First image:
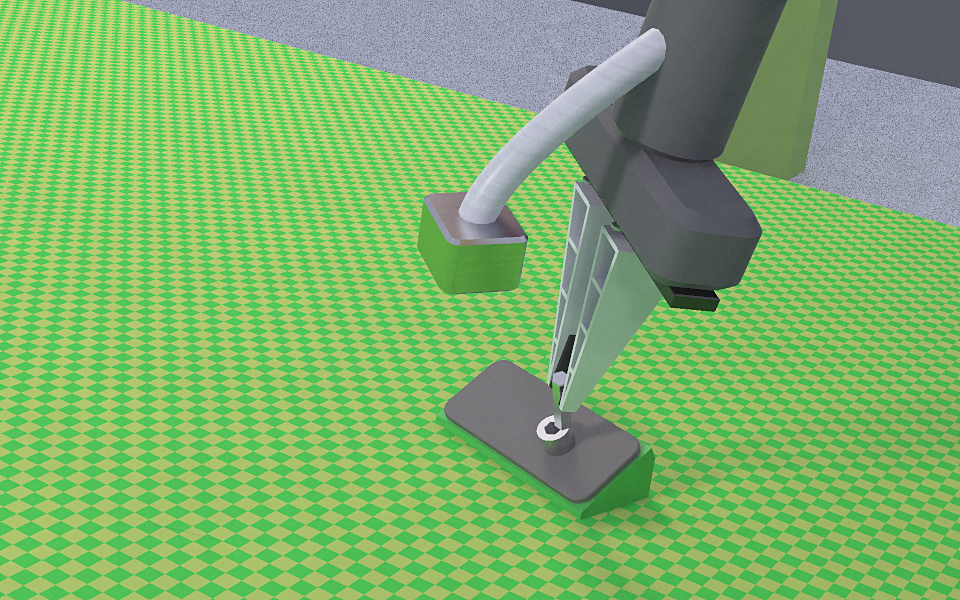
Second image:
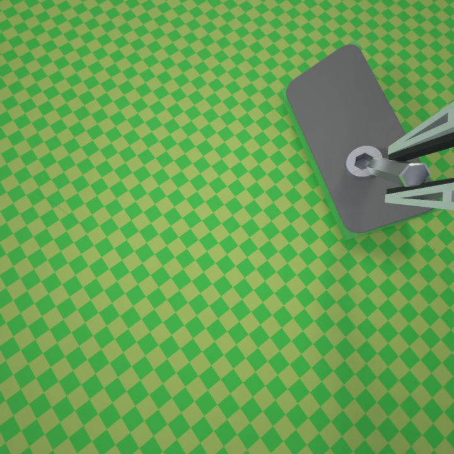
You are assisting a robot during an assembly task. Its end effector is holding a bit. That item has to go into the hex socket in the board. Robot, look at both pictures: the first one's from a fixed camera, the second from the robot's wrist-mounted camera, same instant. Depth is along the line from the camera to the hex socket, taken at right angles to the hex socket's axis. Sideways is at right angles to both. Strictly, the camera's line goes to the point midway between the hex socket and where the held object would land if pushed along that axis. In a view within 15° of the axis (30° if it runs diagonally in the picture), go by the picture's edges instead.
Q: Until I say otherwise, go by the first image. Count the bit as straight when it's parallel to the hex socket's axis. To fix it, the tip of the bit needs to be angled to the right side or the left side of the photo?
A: It needs to be angled to the right side.
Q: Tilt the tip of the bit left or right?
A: Right
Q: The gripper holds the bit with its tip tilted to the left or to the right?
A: The tip is tilted to the left.
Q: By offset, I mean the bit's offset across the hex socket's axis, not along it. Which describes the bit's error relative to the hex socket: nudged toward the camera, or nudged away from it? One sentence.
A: It's nudged toward the camera.
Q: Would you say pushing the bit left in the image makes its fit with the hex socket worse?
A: No
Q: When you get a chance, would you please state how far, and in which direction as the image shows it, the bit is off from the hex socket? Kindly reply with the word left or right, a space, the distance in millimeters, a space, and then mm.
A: right 4.8 mm
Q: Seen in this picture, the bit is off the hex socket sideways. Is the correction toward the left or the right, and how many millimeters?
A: Toward the left, 4.8 mm
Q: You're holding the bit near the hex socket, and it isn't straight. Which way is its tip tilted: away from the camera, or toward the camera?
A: away
